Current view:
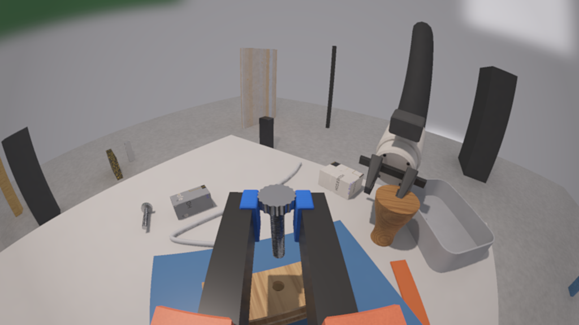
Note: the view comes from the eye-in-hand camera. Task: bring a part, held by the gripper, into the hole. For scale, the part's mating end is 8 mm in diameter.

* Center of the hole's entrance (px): [278, 285]
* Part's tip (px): [278, 254]
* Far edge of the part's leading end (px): [278, 249]
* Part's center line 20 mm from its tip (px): [277, 232]
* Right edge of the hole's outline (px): [284, 285]
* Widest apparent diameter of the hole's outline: 13 px
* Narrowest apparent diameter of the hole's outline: 10 px
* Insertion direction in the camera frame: [-0.04, 0.88, 0.47]
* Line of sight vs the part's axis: 38.3°
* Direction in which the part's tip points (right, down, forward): [-0.01, 0.89, 0.45]
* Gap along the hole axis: 29.7 mm
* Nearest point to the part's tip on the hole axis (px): [278, 263]
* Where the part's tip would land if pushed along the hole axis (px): [278, 277]
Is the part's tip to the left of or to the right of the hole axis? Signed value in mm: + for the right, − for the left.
0.4
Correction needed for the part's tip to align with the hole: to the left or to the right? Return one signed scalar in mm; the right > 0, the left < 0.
-0.4
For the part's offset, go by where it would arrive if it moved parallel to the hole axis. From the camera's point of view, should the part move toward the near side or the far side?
Toward the near side.
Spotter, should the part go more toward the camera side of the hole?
Yes
